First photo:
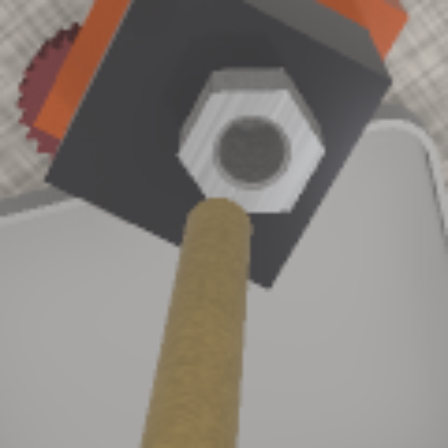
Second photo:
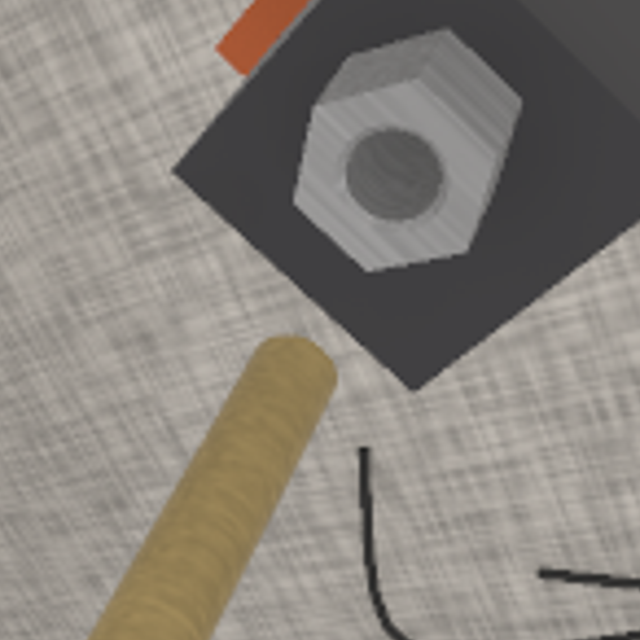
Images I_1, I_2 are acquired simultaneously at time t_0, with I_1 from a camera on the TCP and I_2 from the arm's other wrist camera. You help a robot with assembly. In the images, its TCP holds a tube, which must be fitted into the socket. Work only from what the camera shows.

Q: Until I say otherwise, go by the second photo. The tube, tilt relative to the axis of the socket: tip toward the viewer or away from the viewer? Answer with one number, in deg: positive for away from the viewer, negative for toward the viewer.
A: -2

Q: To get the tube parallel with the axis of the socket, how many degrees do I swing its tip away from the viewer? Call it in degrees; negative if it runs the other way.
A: 2

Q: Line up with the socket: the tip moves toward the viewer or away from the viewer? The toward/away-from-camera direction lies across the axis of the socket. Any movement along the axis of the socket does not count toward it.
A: toward
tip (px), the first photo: (218, 228)
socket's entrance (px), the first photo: (251, 153)
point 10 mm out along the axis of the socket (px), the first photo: (252, 176)
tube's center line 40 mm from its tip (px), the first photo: (196, 395)
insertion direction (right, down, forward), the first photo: [-0.03, -0.37, 0.93]
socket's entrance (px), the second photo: (390, 180)
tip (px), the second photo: (293, 372)
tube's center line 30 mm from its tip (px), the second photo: (169, 602)
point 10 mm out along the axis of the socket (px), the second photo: (364, 228)
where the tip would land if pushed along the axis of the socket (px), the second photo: (378, 218)
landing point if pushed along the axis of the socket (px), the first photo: (221, 152)

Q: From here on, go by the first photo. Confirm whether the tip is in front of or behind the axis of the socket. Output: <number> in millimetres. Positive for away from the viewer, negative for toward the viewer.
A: 0
